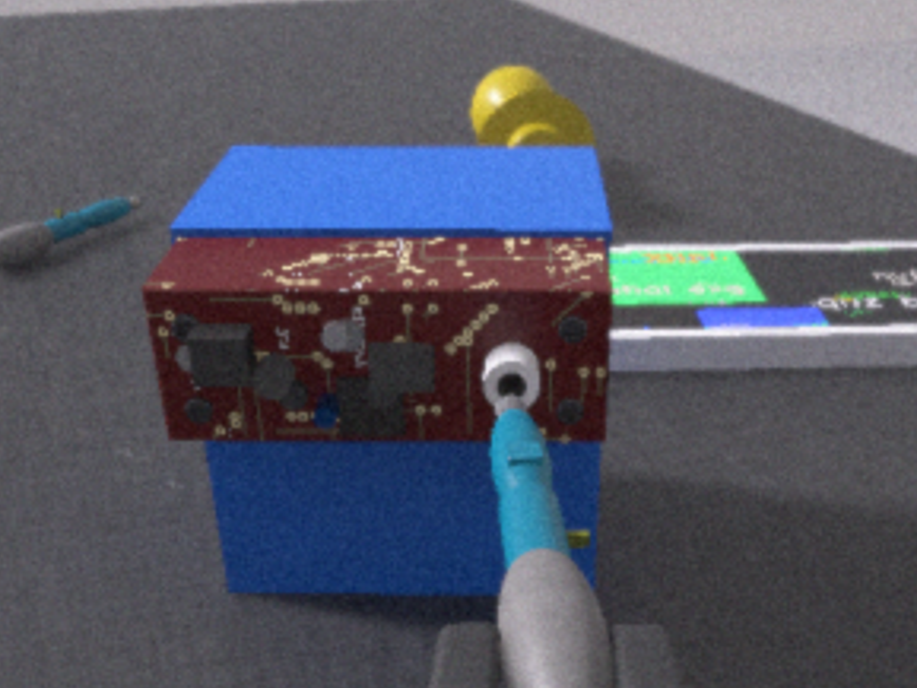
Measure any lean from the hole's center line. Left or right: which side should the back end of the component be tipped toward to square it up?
Left
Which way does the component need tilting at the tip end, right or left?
Right
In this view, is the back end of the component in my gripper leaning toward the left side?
No
